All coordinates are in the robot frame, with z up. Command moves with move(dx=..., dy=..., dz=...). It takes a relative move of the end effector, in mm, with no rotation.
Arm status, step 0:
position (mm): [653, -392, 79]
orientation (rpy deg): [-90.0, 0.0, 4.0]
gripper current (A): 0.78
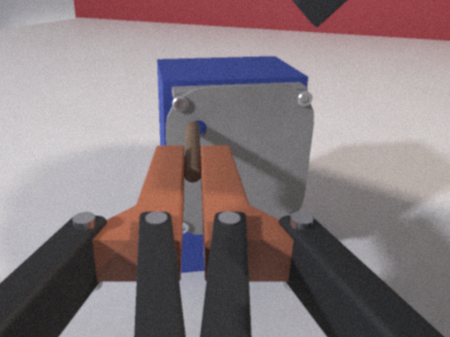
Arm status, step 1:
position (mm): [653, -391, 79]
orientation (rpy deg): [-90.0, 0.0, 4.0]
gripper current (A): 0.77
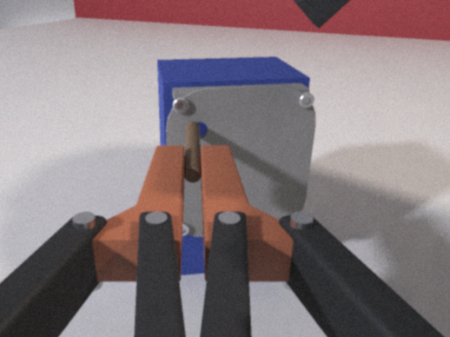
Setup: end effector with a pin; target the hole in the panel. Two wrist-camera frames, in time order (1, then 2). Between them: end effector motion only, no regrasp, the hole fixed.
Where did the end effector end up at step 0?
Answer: [653, -392, 79]
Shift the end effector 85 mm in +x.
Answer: move(dx=85, dy=0, dz=0)
